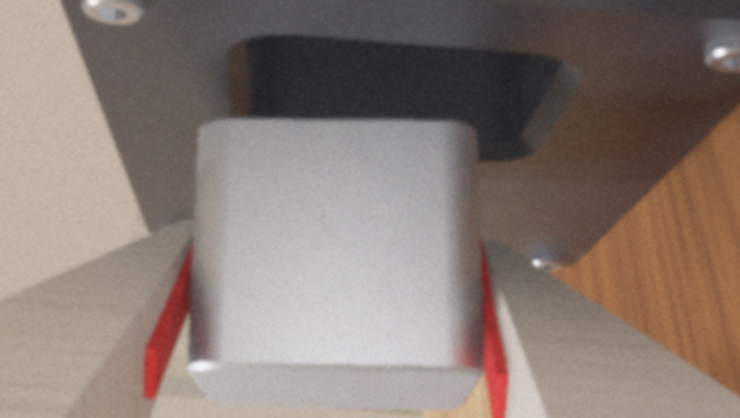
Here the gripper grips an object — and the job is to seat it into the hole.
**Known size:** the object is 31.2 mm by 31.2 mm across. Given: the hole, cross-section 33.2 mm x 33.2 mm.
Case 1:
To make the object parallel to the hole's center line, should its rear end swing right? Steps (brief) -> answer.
Leading end at (337, 160)
20 mm back along its center line: (336, 325)
If it were straight, that would be at (326, 325)
The difference has a component of 9.6 px right
At about 8.7 px/mm, that's 9.6 / 8.7 = 1.1 mm
Its rear end leans asin(1.1 / 20) = 3° that way, so its leading end points left
Answer: no

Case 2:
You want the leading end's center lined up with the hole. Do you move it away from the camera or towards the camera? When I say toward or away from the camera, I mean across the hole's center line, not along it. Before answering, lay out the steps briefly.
Leading end at (337, 160), hole at (393, 106)
Gap along the axis ≈ 3.1 mm
Pushed straight in, it lands at (339, 135)
Its miss has a component of 32.6 px away from the camera
Scale that way ≈ 2.78 px/mm
Offset = 32.6 / 2.78 = 11.7 mm
Answer: towards

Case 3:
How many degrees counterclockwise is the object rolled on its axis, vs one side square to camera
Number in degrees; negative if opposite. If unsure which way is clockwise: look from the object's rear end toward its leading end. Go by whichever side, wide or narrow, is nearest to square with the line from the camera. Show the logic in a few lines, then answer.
Across its leading end, its midline runs from (213, 158) to (462, 161)
Square to the camera, that would run from (213, 158) to (462, 161)
So it's rolled about 0°
Answer: 0

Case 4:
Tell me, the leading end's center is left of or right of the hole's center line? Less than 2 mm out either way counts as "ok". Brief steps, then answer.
Leading end at (337, 160), hole at (393, 106)
Gap along the axis ≈ 3.1 mm
Pushed straight in, it lands at (339, 135)
Its miss has a component of 52.1 px left
Scale that way ≈ 8.56 px/mm
Offset = 52.1 / 8.56 = 6.1 mm
Answer: left

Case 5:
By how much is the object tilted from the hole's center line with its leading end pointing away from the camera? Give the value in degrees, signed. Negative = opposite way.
1

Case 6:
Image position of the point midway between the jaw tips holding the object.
(340, 245)

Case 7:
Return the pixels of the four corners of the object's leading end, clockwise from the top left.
(200, 116), (474, 118), (453, 196), (224, 194)

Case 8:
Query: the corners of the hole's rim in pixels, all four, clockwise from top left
(243, 38), (573, 63), (514, 160), (249, 139)

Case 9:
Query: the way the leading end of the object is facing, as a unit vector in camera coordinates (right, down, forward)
[0.02, -0.93, 0.36]

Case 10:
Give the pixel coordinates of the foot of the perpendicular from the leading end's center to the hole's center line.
(392, 132)
